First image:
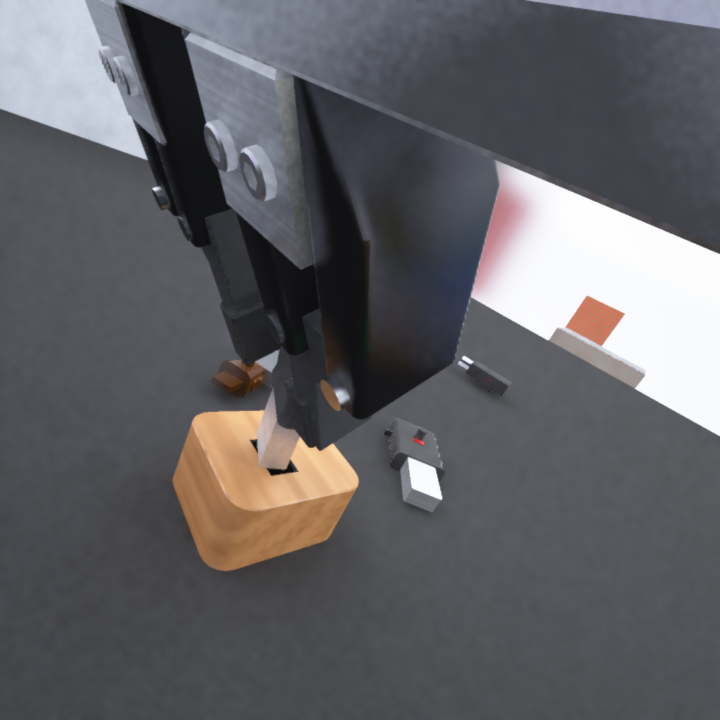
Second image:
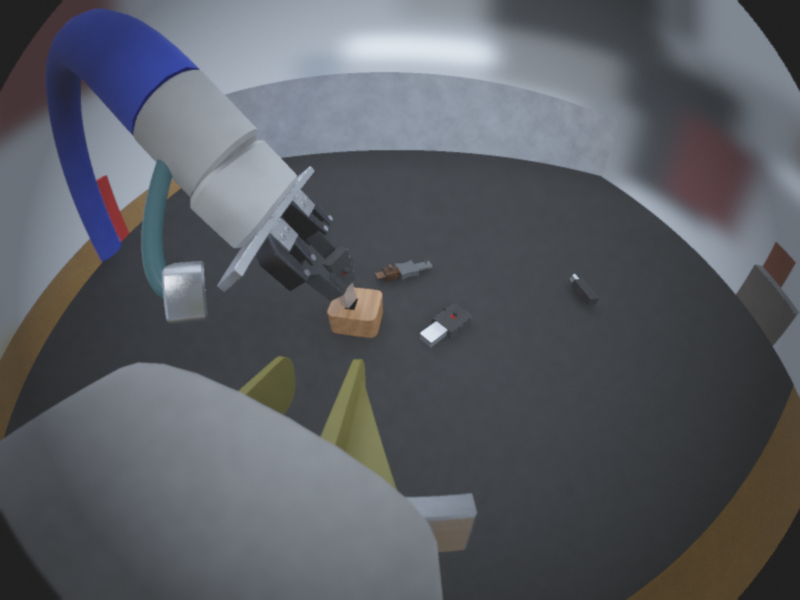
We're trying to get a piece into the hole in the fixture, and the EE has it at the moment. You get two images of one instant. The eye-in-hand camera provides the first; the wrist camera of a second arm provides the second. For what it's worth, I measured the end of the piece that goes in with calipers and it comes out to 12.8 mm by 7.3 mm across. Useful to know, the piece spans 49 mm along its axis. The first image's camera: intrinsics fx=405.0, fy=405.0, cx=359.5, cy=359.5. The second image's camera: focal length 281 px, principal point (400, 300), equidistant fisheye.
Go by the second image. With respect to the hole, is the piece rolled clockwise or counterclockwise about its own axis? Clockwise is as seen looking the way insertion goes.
Clockwise
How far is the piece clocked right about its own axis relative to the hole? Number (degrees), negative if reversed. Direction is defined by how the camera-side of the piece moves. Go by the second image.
-20
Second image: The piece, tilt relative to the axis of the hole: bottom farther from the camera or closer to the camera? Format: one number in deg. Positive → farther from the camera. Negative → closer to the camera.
2
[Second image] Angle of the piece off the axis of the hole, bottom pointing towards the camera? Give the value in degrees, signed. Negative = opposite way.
-2
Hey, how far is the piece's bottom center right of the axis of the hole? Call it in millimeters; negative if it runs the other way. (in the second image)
-2
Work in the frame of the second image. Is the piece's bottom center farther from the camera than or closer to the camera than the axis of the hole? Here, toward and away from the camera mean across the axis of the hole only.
Farther
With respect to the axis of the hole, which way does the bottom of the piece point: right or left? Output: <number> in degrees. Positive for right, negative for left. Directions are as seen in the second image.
7
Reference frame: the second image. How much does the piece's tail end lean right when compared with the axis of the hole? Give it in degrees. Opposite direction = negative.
-7
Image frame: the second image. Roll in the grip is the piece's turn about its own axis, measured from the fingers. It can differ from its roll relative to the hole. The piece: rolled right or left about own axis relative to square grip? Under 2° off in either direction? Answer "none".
Left
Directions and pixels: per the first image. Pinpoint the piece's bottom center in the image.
(270, 451)
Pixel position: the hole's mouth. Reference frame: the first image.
(273, 455)
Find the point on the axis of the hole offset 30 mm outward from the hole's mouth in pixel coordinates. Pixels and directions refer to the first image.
(313, 366)
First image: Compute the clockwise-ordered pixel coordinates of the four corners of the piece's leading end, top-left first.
(257, 434), (280, 436), (284, 469), (258, 467)
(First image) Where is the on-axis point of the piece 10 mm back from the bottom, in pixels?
(280, 424)
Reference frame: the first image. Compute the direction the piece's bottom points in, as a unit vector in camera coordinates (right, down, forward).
[-0.38, 0.80, 0.46]
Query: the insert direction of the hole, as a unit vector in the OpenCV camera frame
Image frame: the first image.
[-0.41, 0.84, 0.34]
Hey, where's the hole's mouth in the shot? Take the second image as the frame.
(351, 303)
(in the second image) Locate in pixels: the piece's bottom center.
(349, 301)
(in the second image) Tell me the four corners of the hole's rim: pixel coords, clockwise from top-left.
(349, 297), (357, 298), (353, 309), (345, 308)
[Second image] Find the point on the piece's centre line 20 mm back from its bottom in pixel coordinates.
(343, 284)
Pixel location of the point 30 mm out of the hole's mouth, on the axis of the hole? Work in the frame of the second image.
(348, 275)
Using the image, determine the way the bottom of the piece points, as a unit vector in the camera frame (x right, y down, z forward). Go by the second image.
[0.09, 0.68, 0.73]
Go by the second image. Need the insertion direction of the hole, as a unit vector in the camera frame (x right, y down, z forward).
[-0.02, 0.72, 0.69]
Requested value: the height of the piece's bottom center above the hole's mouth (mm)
2
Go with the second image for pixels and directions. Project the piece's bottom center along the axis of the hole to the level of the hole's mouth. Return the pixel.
(349, 303)
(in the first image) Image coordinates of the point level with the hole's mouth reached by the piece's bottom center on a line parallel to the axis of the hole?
(268, 456)
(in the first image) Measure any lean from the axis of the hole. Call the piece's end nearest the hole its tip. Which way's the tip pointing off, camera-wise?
Away from the camera.
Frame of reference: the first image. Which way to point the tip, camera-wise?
Toward the camera.
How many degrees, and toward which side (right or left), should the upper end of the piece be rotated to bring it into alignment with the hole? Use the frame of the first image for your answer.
2° to the right
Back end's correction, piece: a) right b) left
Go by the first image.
a
